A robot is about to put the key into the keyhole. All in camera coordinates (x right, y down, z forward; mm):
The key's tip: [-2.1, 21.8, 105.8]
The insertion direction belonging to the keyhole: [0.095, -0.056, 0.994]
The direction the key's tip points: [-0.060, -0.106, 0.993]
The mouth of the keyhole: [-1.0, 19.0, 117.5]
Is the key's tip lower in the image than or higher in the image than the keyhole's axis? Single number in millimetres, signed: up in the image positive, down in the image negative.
-2
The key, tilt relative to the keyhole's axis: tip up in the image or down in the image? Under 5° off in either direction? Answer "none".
none
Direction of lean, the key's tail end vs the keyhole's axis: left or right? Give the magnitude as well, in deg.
9° right
